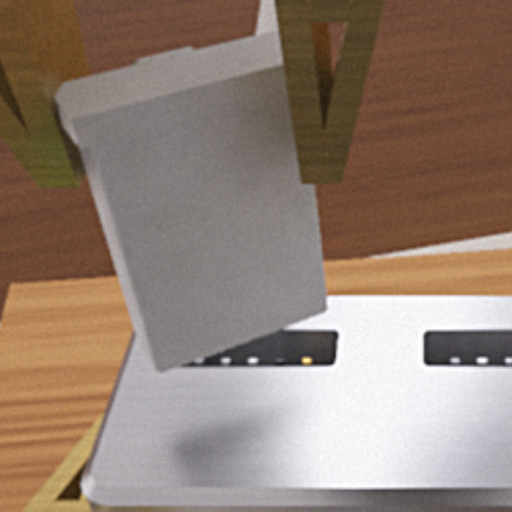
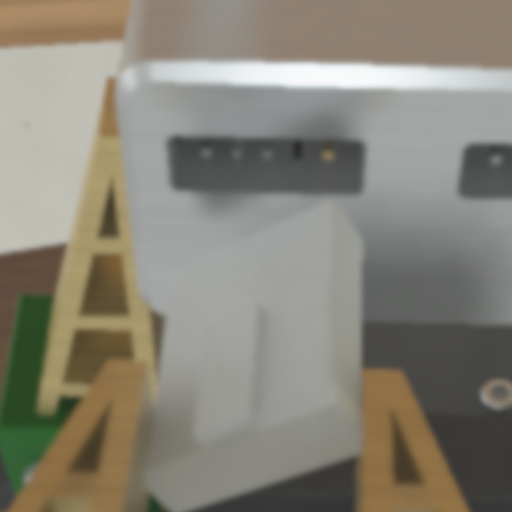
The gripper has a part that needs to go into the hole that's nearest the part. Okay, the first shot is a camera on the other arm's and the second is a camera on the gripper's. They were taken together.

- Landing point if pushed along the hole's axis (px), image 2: (268, 208)
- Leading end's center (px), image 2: (265, 253)
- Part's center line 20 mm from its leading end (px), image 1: (187, 96)
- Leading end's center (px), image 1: (235, 328)
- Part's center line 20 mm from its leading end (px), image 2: (252, 443)
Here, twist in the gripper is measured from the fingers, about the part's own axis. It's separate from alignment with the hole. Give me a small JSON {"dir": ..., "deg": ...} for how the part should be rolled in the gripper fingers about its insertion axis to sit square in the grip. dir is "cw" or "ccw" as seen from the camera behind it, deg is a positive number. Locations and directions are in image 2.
{"dir": "cw", "deg": 31}
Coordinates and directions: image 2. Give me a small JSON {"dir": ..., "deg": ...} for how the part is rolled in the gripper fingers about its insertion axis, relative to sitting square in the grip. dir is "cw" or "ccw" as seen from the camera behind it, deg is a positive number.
{"dir": "ccw", "deg": 31}
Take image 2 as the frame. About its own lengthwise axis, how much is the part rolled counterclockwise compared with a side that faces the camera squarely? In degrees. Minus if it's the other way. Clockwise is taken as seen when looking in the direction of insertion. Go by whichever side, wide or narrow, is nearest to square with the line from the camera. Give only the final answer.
35
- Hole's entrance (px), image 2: (266, 166)
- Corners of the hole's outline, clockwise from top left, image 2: (165, 135), (367, 139), (363, 196), (169, 191)
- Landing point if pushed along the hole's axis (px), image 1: (245, 378)
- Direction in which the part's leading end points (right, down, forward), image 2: [0.03, -0.80, 0.60]
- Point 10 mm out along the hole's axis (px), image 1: (234, 254)
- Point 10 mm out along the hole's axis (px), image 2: (262, 250)
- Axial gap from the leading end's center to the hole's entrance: 5.6 mm
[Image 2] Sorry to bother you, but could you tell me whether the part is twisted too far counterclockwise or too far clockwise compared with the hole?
Counterclockwise
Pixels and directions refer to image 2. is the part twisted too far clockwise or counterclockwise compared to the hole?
counterclockwise
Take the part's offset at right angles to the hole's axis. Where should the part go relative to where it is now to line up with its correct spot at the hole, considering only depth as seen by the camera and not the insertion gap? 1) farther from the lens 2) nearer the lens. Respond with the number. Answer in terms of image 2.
2
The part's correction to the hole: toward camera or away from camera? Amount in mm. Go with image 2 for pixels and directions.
Toward camera, 4.4 mm.
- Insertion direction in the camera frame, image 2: [0.02, -0.80, 0.59]
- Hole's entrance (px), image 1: (250, 347)
